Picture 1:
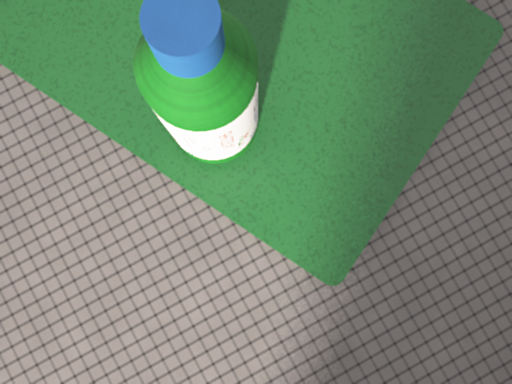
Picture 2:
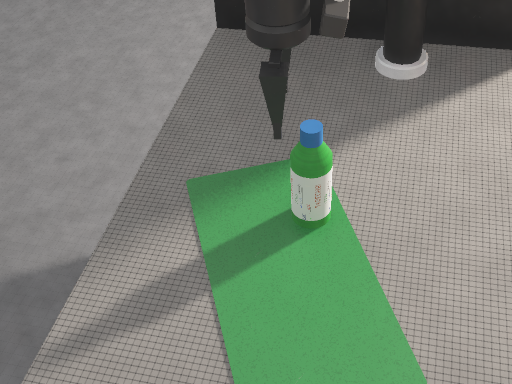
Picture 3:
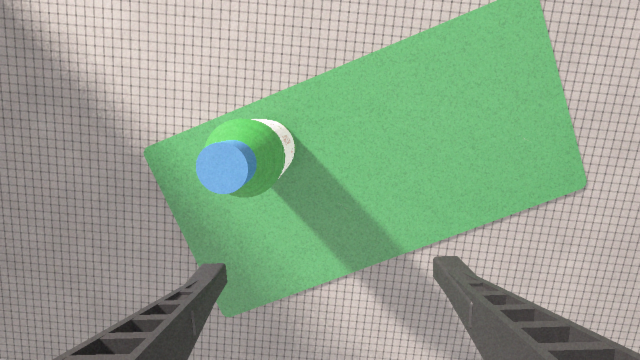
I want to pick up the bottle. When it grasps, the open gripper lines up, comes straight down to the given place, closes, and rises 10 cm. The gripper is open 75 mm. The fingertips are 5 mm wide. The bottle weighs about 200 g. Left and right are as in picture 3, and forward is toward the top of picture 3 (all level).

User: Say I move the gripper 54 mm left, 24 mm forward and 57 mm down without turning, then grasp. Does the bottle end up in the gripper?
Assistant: No.

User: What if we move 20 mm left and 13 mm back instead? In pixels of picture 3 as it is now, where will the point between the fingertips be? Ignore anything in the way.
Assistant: [276, 303]

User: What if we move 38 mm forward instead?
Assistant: [329, 168]

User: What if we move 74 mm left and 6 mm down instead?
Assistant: [138, 262]

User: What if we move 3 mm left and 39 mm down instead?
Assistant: [321, 233]

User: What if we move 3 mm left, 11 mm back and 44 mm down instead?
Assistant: [321, 251]

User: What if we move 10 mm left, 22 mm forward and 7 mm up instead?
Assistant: [300, 217]
